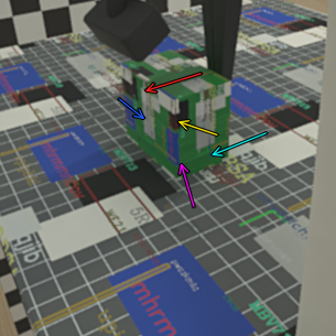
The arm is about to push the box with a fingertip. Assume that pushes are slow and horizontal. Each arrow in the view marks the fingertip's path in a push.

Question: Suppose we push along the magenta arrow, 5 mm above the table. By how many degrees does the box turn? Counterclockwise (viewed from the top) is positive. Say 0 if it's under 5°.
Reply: 0
